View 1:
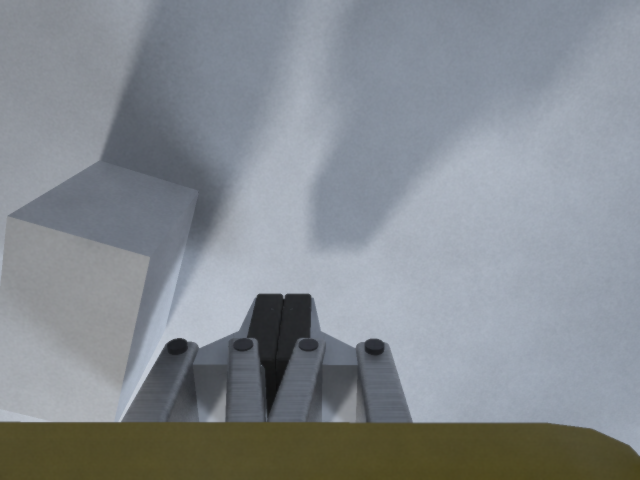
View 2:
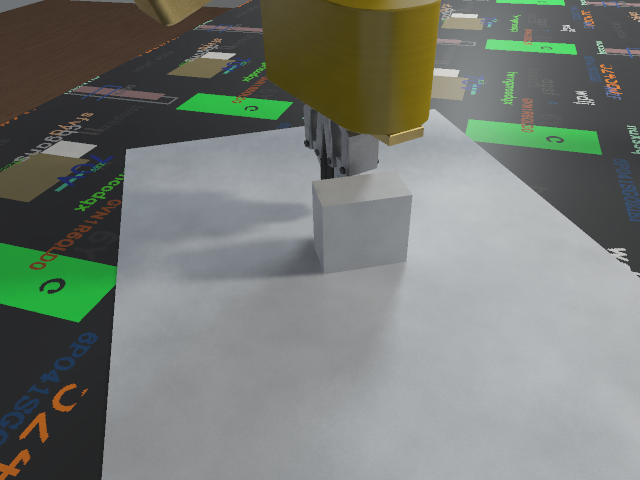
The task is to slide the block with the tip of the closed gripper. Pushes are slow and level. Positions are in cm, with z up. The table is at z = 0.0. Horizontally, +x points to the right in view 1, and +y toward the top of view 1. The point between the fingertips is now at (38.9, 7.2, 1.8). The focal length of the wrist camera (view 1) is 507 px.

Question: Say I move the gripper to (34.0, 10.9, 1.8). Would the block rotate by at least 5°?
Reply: Yes.

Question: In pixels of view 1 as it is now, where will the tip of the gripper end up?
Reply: (91, 200)

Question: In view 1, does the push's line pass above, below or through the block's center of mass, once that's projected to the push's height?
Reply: Above it
